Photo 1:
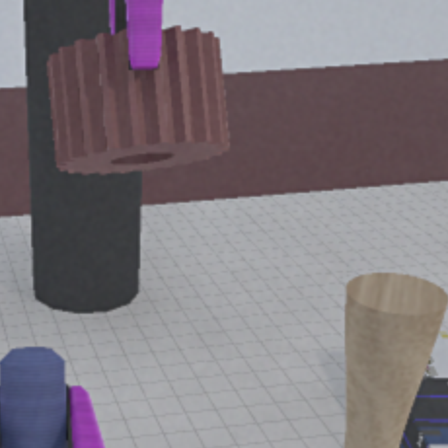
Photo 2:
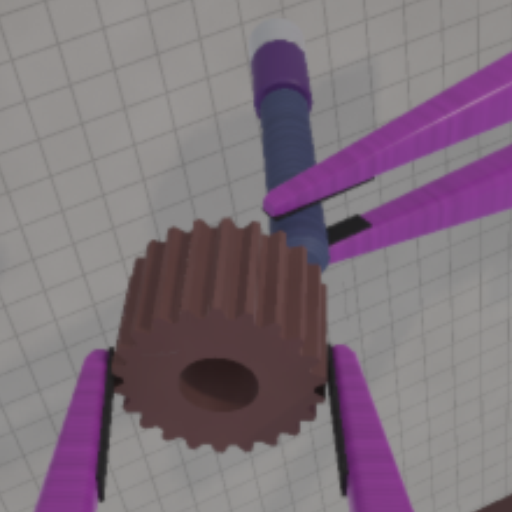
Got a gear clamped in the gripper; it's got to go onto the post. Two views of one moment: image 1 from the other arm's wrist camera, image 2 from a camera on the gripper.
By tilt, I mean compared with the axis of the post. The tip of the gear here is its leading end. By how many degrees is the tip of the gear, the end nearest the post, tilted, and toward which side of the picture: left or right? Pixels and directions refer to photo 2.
5° to the right
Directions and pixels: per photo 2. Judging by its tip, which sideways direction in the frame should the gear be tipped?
Left
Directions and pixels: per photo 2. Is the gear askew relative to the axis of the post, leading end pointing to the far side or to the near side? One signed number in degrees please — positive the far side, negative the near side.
-4
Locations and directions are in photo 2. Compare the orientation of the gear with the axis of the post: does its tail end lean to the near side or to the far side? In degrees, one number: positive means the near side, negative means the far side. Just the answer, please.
-4
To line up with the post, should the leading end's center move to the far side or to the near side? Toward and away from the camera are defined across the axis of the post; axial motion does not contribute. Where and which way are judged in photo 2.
far side
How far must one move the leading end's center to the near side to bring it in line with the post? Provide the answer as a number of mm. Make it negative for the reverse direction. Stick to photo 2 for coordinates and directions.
-18.8
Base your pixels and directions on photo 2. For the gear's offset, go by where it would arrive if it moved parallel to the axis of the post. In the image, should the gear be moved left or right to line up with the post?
Right
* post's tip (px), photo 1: (31, 349)
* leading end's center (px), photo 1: (142, 158)
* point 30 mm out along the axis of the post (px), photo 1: (26, 145)
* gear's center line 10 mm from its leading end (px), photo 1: (136, 96)
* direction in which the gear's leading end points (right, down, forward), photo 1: [0.09, 1.00, 0.00]
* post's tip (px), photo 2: (301, 265)
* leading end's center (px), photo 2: (228, 293)
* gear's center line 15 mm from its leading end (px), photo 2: (219, 374)
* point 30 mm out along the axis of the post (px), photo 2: (315, 392)
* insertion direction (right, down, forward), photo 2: [-0.03, -0.61, 0.79]
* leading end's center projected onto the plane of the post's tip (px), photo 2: (225, 178)
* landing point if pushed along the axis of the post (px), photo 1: (144, 337)
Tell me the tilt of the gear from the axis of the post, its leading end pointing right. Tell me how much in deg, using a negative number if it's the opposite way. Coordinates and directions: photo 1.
4
